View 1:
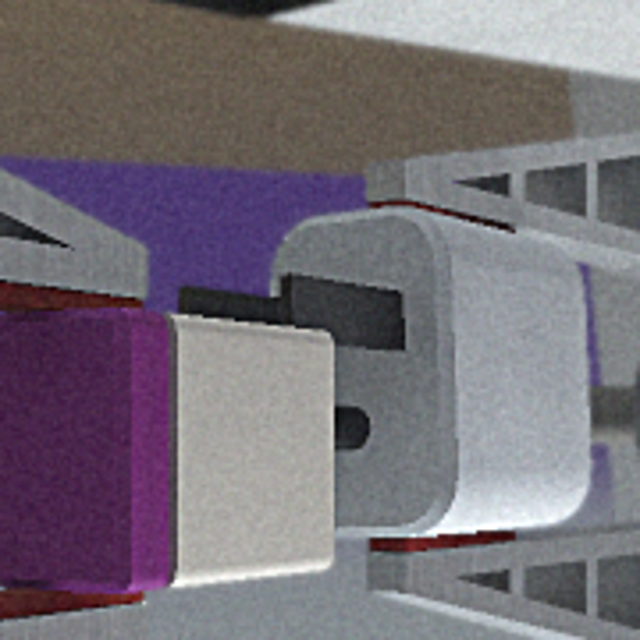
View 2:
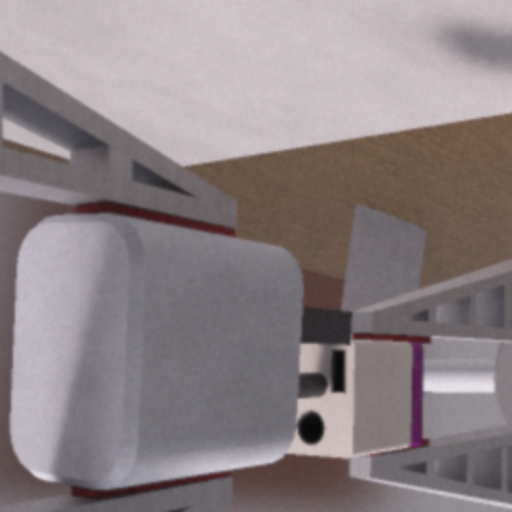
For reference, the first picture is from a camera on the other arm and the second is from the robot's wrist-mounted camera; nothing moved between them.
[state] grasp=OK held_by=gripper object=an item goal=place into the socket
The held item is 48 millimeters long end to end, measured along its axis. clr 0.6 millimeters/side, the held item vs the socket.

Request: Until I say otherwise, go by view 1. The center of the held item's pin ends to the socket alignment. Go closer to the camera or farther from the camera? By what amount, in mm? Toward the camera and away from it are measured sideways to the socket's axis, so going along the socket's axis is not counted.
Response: 3.1 mm closer
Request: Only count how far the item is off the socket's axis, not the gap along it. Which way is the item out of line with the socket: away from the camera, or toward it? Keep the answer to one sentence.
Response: It is out of line away from the camera.
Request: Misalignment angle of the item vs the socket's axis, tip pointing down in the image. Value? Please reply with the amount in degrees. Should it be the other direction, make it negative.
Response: 0
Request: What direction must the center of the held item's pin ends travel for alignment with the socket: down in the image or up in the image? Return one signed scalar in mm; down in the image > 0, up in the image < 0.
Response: 8.2
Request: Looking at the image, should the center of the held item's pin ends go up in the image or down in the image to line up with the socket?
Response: down
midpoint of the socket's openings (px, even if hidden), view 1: x=249, y=450
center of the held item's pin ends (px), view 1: x=232, y=364
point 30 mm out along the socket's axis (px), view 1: x=440, y=450
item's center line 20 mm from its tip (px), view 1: x=367, y=374
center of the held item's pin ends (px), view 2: x=321, y=354
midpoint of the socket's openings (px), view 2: x=311, y=397
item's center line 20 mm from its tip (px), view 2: x=237, y=352
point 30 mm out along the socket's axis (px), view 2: x=175, y=405
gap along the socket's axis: 0.7 mm
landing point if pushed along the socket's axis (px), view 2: x=323, y=354
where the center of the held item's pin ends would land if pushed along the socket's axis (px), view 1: x=227, y=364
